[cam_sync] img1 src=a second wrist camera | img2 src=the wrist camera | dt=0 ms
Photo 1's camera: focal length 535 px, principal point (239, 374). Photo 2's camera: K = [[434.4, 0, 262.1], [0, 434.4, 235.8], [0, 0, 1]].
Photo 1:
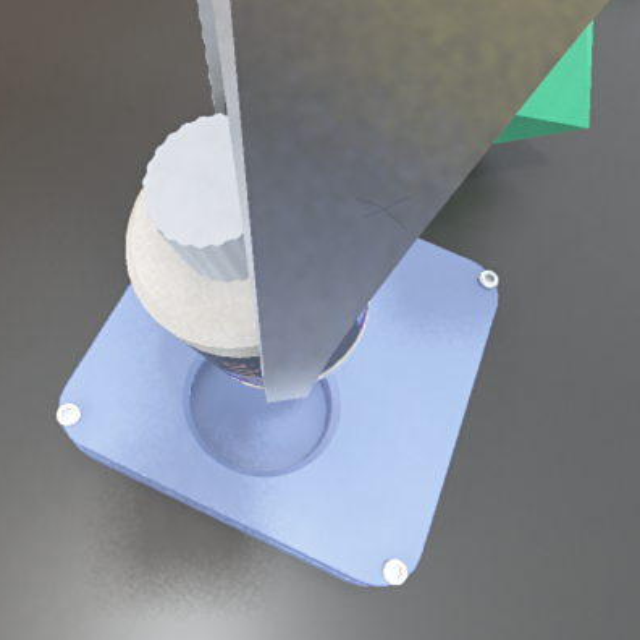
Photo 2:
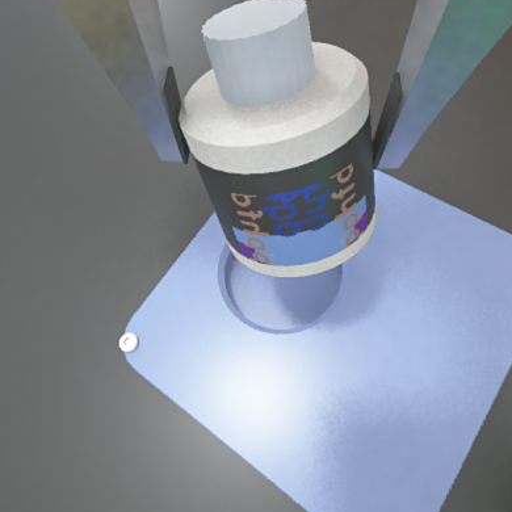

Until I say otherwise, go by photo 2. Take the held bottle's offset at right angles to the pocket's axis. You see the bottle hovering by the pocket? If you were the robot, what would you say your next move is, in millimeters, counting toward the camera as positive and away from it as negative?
-2.7 mm

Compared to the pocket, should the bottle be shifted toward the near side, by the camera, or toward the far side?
Toward the far side, 2.7 mm.

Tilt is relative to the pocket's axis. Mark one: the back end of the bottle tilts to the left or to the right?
left

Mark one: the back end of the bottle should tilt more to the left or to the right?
right

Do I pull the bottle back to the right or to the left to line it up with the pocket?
left

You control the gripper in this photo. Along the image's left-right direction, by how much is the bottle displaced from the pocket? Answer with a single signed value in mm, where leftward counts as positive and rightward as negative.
-7.9 mm

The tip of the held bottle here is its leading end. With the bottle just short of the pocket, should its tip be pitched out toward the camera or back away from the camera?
Back away from the camera

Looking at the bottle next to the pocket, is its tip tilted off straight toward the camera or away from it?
Its tip is tilted off toward the camera.
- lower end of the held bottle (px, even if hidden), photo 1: (281, 307)
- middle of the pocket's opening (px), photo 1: (262, 397)
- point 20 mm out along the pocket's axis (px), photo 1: (272, 370)
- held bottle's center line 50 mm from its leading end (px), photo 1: (212, 183)
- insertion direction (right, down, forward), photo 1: [-0.08, 0.37, 0.93]
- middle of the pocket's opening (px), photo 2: (281, 268)
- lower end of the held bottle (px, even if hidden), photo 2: (300, 224)
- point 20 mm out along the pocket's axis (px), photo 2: (275, 245)
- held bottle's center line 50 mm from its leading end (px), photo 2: (254, 22)
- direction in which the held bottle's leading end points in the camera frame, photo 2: [0.22, 0.69, 0.69]
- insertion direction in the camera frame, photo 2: [0.14, 0.40, 0.91]
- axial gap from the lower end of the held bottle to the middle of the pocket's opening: 36.3 mm
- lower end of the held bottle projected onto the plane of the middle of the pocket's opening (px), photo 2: (306, 270)
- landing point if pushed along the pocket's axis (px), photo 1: (261, 369)
